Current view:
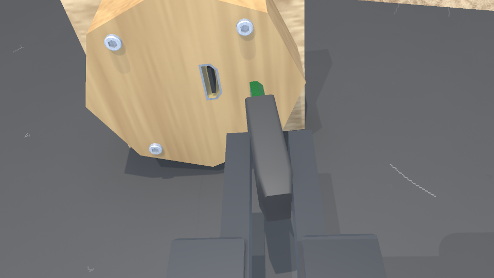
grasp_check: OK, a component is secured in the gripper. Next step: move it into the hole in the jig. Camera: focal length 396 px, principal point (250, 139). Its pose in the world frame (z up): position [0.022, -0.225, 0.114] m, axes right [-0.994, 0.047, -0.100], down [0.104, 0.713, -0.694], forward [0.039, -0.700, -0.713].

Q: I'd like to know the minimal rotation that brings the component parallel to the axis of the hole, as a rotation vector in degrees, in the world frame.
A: [2, 0, -4]

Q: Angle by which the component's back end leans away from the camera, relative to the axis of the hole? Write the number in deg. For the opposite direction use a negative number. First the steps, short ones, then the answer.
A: If it were straight, the component would be seen about 39° from end-on
It's seen about 41° from end-on
Its back end leans 41 - 39 = 2° further from the camera, so its tip points nearer to the camera
=> 2

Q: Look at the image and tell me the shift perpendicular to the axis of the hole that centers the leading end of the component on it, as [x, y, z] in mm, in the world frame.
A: [15.6, 0.0, 3.6]

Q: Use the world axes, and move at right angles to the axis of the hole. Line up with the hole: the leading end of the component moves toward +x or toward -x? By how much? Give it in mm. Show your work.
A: Move to the right ≈ -15.9 mm, along [-0.99, 0.00, -0.11]
Move further from the camera ≈ -1.9 mm, along [0.11, 0.00, -0.99]
x: -15.9 × -0.99 + -1.9 × 0.11 = 15.5 mm
=> +x, 15.5 mm

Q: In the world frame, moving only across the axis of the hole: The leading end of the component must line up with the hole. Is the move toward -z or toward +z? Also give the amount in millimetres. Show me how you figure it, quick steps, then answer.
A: Move to the right ≈ -15.9 mm, along [-0.99, 0.00, -0.11]
Move further from the camera ≈ -1.9 mm, along [0.11, 0.00, -0.99]
z: -15.9 × -0.11 + -1.9 × -0.99 = 3.6 mm
=> +z, 3.6 mm

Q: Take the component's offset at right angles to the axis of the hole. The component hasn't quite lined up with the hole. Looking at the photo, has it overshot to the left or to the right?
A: It has overshot to the right.

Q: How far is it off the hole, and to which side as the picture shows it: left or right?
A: 15.9 mm to the right

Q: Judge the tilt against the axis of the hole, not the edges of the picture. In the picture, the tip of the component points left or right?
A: left

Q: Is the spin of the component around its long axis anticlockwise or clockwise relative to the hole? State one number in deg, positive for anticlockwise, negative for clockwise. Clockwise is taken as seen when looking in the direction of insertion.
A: -2

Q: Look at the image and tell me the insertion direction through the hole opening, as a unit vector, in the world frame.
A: [0.00, -1.00, 0.00]
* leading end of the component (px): (256, 96)
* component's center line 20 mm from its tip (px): (264, 137)
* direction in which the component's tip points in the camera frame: [-0.12, -0.73, 0.68]

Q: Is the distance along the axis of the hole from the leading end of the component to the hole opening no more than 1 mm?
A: no
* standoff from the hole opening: 6.2 mm
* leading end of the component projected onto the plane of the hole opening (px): (255, 85)
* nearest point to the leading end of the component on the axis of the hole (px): (210, 93)
